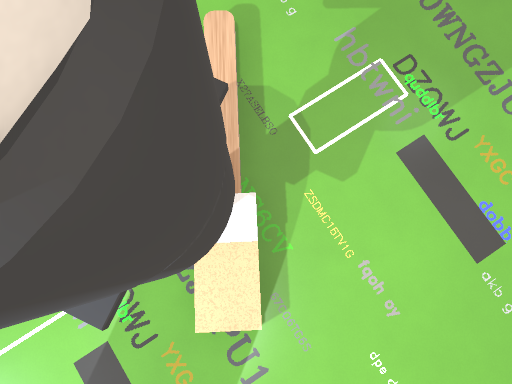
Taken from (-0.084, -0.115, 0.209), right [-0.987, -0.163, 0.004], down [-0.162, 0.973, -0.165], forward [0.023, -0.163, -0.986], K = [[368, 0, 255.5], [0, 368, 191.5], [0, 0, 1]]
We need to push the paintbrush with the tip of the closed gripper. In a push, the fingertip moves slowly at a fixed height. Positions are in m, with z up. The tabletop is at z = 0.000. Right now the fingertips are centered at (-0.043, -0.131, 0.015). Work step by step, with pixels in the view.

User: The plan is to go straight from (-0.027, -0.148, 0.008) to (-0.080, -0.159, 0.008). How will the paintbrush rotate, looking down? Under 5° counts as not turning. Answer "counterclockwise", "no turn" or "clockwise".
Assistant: Center of mass: (224, 184)
Path: (164, 177) to (260, 173)
Looking along the push, its line passes 0.005 m left of the center of mass.
Pushing on the left turns it clockwise.
Answer: clockwise
